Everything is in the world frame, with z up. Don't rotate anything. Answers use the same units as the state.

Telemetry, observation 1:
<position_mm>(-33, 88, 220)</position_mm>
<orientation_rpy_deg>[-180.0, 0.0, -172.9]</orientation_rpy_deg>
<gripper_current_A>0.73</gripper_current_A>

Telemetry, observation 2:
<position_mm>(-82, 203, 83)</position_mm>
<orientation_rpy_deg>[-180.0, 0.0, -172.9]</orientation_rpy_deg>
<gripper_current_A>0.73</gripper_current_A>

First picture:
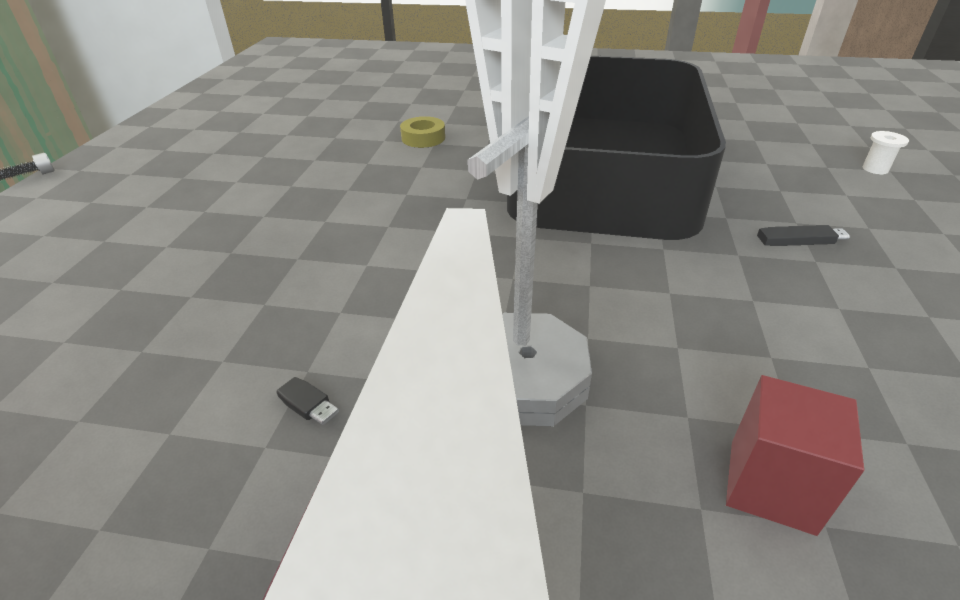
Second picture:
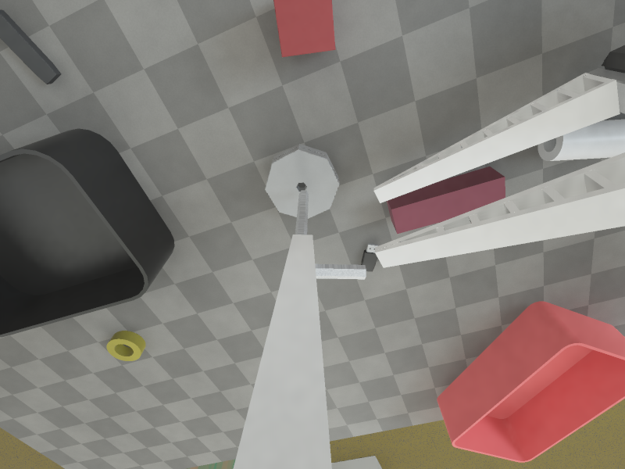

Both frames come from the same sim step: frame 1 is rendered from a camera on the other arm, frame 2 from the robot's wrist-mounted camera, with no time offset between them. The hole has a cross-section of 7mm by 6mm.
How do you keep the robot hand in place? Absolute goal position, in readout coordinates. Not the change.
(-82, 203, 83)
